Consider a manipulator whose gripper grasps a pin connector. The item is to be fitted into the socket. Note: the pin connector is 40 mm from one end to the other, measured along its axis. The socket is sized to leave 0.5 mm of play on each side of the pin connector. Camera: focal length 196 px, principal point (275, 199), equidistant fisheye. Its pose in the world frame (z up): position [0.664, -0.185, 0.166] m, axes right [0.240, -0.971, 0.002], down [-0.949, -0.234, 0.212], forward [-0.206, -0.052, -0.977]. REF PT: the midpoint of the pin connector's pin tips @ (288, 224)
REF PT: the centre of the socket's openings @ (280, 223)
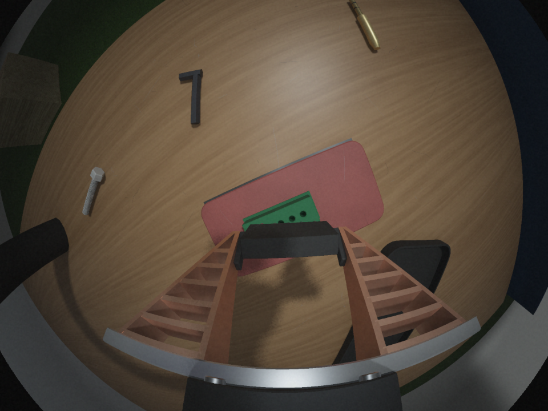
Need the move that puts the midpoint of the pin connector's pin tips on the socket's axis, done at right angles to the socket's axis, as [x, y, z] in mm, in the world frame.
[-3.1, 4.0, 0.0]

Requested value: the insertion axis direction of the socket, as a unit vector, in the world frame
[-0.09, -0.07, -0.99]

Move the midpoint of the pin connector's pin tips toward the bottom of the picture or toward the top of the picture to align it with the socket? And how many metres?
0.0020 m down

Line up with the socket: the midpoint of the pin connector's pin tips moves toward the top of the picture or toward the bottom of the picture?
down

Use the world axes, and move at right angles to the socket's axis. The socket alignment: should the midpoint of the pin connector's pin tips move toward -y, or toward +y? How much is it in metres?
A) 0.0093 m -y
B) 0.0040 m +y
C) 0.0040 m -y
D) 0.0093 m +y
B

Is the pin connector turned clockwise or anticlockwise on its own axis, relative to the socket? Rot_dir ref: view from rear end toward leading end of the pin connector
clockwise

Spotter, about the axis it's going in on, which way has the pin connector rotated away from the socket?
Clockwise
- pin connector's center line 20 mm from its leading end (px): (289, 233)
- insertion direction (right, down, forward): [0.04, -0.11, 0.99]

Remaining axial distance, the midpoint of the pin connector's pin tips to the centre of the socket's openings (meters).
Can't tell exactly when looking along the axis: about 0.0000 to 0.0140 m. A look from the side would settle it.
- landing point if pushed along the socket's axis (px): (287, 220)
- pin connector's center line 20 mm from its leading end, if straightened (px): (289, 233)
